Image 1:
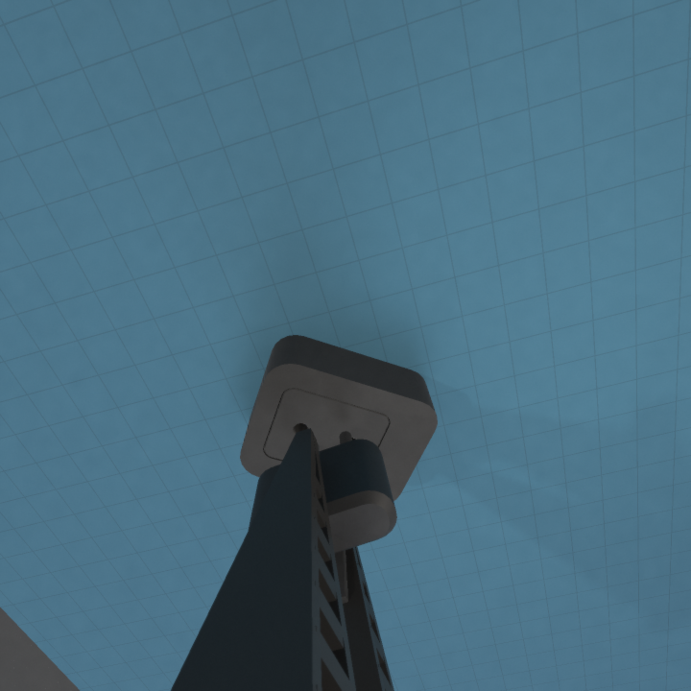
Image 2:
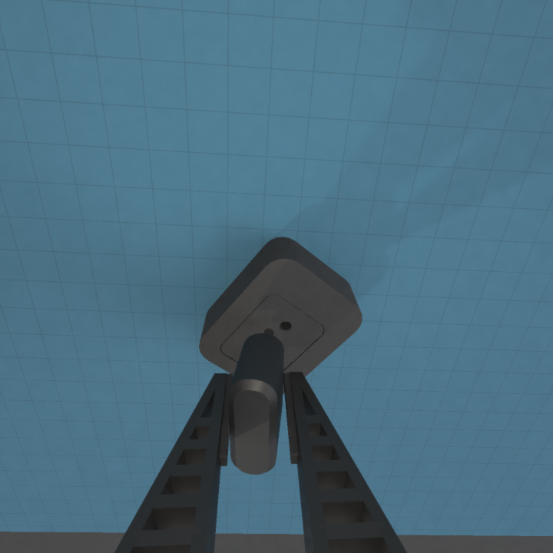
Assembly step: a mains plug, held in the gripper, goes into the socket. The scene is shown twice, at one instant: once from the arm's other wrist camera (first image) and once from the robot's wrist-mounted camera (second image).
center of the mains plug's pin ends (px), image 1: x=320, y=444
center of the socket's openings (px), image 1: x=325, y=436
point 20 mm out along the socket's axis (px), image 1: x=324, y=474
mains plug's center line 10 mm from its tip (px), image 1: x=320, y=459
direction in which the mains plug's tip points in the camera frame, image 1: [-0.05, -0.31, 0.95]
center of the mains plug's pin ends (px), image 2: x=268, y=350
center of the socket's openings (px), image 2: x=271, y=340
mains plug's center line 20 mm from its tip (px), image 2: x=262, y=379
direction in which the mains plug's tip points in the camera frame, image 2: [0.10, -0.40, 0.91]
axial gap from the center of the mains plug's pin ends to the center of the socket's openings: 5.6 mm
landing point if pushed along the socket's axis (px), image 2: x=268, y=342
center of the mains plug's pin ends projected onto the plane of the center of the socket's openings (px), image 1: x=320, y=434

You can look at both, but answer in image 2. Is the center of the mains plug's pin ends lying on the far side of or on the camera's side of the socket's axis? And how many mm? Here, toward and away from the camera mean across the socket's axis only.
1.5 mm to the far side

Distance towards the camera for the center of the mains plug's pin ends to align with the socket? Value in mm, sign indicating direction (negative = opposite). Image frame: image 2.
1.5

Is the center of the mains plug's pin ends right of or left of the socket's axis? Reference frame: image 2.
left

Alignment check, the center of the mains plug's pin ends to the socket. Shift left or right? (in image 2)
right

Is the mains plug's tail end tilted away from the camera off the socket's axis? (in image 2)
no

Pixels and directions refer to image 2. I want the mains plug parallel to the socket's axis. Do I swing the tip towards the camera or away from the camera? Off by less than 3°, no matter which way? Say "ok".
towards

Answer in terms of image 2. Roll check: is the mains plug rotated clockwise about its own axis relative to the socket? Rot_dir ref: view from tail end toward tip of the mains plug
no

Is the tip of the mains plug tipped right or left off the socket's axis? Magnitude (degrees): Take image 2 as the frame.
7.2° right

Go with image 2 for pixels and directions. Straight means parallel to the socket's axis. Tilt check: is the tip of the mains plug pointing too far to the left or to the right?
right
